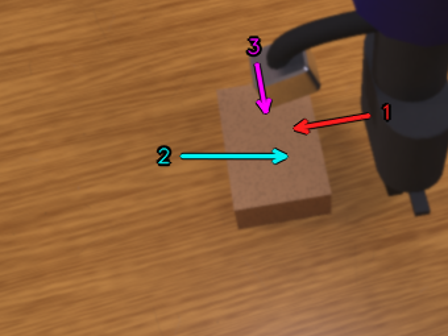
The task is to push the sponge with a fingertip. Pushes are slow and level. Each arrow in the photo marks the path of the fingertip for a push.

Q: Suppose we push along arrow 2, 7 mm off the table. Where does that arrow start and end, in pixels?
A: From [182, 156] to [285, 156]

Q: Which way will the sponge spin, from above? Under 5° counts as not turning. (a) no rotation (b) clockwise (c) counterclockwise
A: a
